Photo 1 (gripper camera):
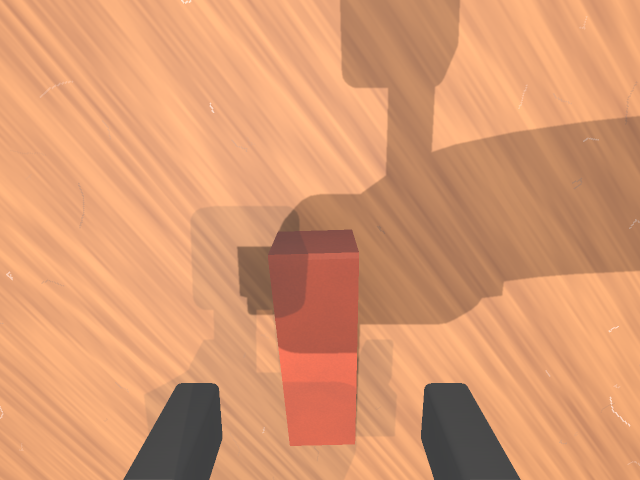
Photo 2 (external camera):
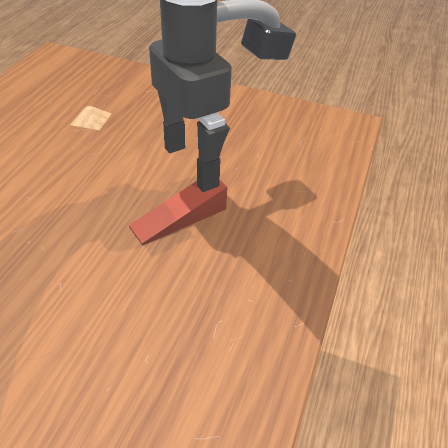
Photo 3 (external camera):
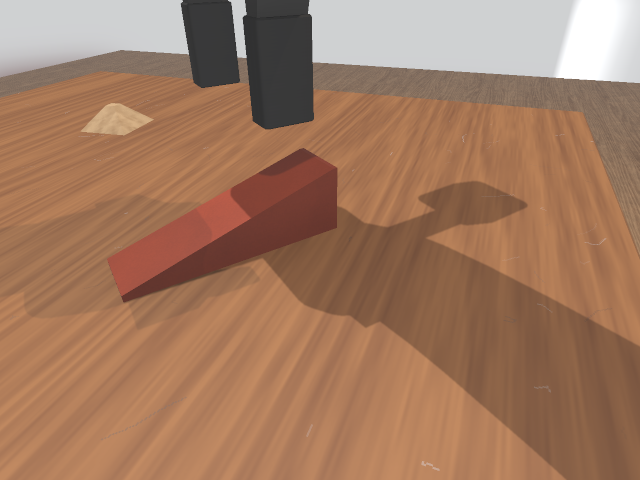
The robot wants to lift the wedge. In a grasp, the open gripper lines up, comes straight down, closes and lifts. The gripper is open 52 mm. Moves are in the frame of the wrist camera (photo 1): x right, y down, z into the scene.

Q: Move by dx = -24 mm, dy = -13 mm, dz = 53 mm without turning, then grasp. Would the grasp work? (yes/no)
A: no
